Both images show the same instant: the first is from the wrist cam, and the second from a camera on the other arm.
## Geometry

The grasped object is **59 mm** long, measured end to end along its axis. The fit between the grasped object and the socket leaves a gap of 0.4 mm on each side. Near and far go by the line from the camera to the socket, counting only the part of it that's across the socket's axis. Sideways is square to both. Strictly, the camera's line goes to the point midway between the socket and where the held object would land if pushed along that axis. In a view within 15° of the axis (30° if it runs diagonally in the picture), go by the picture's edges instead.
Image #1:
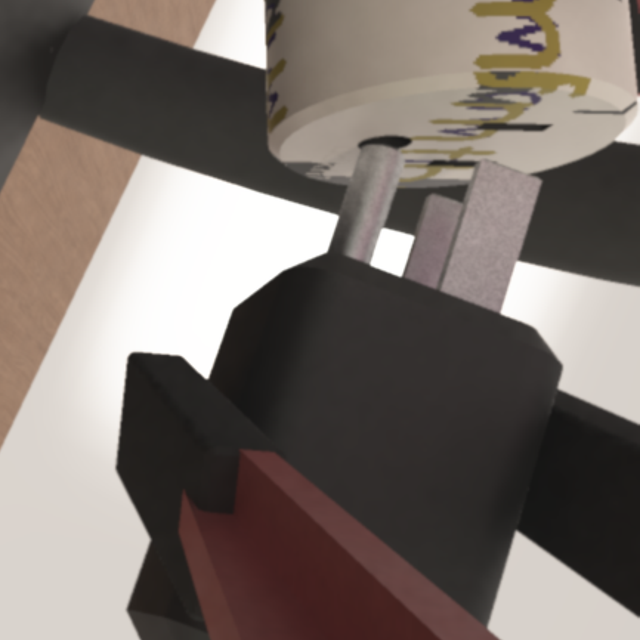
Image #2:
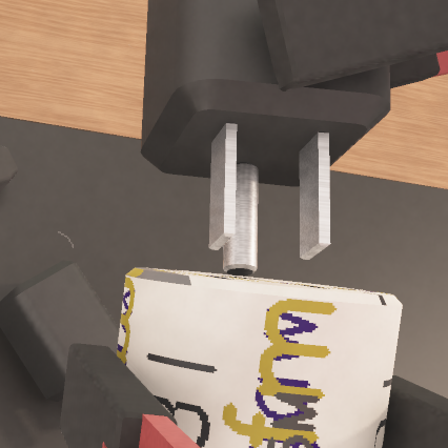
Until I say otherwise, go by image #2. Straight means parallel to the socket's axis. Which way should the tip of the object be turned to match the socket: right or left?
Left

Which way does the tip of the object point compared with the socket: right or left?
Right

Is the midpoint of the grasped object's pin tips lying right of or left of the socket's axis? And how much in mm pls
0 mm

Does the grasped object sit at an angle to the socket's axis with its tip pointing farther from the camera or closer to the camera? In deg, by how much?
19° closer

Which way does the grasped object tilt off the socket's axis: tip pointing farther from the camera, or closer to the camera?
Closer

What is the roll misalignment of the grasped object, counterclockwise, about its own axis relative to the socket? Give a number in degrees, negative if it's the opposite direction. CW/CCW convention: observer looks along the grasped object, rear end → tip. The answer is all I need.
0

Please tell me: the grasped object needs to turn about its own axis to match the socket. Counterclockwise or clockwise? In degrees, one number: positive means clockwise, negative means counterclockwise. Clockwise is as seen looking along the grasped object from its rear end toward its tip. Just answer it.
0

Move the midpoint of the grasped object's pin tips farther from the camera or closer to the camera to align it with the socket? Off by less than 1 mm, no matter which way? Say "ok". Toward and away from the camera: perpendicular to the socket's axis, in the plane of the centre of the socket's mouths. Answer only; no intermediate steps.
ok

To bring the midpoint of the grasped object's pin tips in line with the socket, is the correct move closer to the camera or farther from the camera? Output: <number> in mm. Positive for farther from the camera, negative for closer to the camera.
0
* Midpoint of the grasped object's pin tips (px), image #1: [436, 170]
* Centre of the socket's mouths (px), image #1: [438, 144]
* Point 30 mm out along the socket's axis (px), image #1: [455, 419]
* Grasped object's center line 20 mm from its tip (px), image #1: [381, 337]
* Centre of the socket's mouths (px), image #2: [253, 279]
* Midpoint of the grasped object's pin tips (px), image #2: [254, 260]
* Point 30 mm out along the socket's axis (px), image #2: [281, 66]
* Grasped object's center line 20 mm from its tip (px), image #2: [255, 132]
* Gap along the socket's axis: 3 mm
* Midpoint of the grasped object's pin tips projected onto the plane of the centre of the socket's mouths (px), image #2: [251, 279]
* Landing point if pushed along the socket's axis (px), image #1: [434, 145]

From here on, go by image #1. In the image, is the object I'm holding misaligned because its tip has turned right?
Yes
